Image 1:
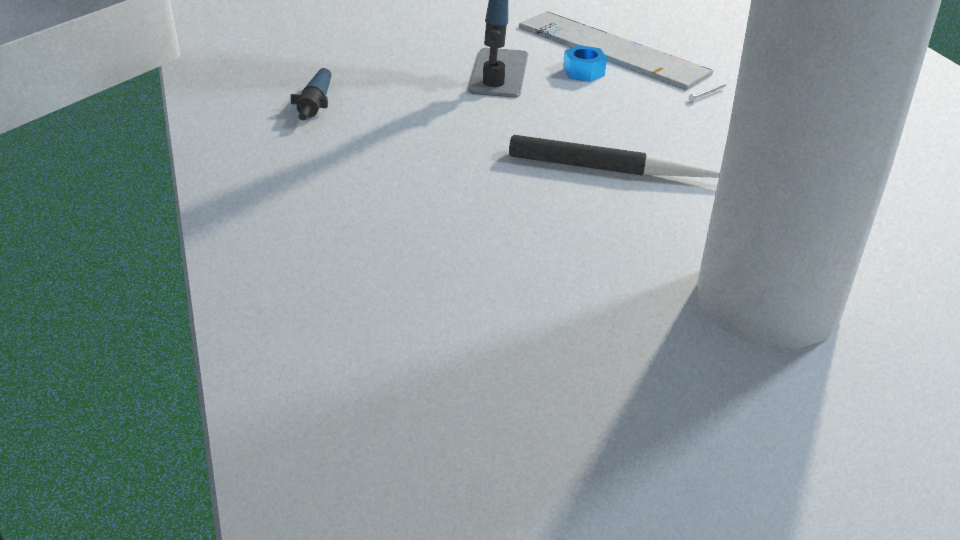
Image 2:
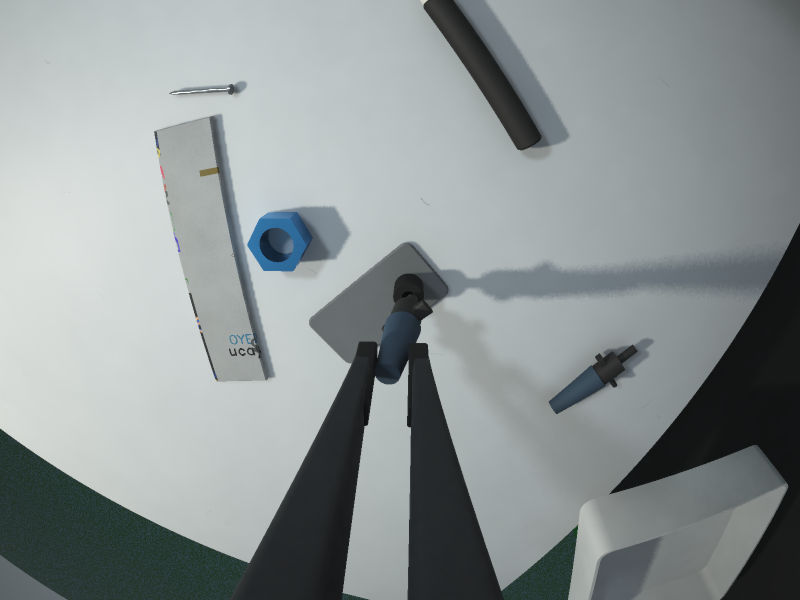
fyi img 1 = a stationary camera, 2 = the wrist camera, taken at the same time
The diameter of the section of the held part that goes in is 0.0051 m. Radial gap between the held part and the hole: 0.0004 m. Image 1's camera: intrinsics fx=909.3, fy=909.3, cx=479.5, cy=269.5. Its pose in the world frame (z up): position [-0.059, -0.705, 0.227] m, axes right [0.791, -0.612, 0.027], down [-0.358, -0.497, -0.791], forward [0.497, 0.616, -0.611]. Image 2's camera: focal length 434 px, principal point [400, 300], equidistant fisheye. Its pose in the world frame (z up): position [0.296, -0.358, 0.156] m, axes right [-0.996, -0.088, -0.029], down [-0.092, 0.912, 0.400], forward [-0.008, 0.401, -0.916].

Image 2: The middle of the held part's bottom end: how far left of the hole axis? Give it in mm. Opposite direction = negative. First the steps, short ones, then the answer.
Leading end at [412, 298], hole at [408, 297]
Gap along the axis ≈ 1.7 mm
Pushed straight in, it lands at [412, 297]
Its miss has a component of 3.7 px right
Scale that way ≈ 2.15 px/mm
Offset = 3.7 / 2.15 = 1.7 mm
Answer: -1.7

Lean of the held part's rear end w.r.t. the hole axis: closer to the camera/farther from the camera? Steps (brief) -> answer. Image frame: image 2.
Leading end at [412, 298]
50 mm back along its center line: [391, 360]
If it were straight, that would be at [411, 354]
The difference has a component of 7.2 px farther from the camera
At about 2.38 px/mm, that's 7.2 / 2.38 = 3.0 mm
Its rear end leans asin(3.0 / 50) = 3° that way, so its leading end points closer to the camera
Answer: farther

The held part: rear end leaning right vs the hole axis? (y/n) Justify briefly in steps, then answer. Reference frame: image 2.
Leading end at [412, 298]
50 mm back along its center line: [391, 360]
If it were straight, that would be at [411, 354]
The difference has a component of 19.7 px left
At about 2.78 px/mm, that's 19.7 / 2.78 = 7.1 mm
Its rear end leans asin(7.1 / 50) = 8° that way, so its leading end points right
Answer: no
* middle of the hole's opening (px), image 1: [494, 64]
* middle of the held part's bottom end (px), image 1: [492, 62]
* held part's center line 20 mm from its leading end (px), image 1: [495, 32]
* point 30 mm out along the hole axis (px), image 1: [496, 20]
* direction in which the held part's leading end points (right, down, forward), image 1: [-0.09, 0.87, 0.49]
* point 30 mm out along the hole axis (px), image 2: [407, 326]
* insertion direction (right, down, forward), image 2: [0.03, -0.40, 0.92]
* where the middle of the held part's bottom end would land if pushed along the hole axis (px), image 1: [492, 65]

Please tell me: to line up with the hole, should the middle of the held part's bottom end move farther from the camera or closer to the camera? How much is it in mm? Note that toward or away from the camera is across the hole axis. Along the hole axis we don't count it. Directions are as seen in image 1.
1.2 mm farther
